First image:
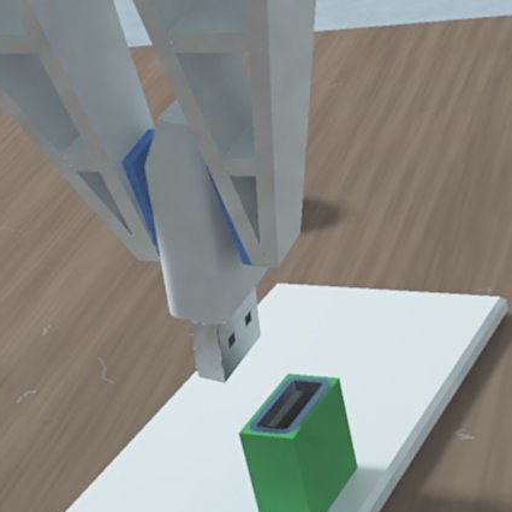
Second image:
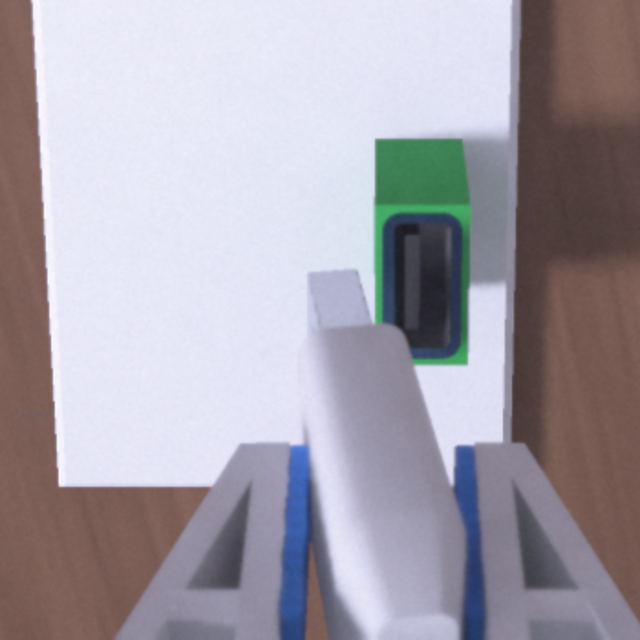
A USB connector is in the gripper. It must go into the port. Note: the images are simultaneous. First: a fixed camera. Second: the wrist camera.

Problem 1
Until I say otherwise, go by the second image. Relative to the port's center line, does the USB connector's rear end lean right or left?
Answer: right
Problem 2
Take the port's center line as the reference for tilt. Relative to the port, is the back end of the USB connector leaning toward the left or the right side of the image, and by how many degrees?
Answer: Toward the right side, 9 degrees
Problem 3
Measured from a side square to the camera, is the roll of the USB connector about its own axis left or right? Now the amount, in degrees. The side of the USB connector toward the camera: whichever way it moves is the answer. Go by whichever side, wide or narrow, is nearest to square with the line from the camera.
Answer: right, 11°
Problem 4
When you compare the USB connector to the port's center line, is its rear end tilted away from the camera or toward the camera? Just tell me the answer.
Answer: away
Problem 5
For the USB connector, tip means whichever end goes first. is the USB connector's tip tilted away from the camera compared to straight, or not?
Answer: no
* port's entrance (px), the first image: (290, 404)
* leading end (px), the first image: (230, 356)
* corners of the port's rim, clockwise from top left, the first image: (293, 380), (324, 382), (287, 430), (254, 427)
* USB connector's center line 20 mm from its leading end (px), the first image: (214, 244)
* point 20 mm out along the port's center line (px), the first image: (263, 286)
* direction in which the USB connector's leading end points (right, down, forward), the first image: [0.01, 0.78, 0.62]
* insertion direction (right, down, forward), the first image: [0.13, 0.86, 0.50]
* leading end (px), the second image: (332, 327)
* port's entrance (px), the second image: (421, 286)
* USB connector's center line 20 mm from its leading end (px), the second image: (366, 469)
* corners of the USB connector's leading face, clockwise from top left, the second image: (306, 270), (357, 266), (357, 382), (307, 386)
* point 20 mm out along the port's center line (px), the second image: (427, 396)
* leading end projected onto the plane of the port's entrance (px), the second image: (334, 288)
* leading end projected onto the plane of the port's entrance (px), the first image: (241, 400)
